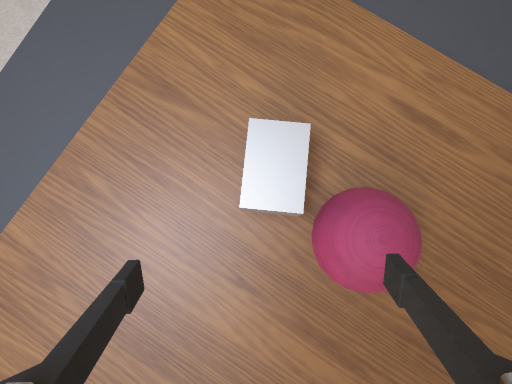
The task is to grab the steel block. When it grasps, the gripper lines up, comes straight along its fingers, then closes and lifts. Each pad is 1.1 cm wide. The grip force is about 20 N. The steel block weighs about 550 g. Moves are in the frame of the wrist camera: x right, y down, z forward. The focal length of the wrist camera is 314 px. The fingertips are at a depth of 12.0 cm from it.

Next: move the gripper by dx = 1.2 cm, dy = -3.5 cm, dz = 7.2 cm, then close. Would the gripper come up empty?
Yes

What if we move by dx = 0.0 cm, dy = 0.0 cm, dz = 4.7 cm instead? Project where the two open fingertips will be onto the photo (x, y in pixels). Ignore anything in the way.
(174, 251) and (347, 247)

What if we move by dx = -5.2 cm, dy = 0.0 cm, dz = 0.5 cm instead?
(16, 271) and (247, 266)
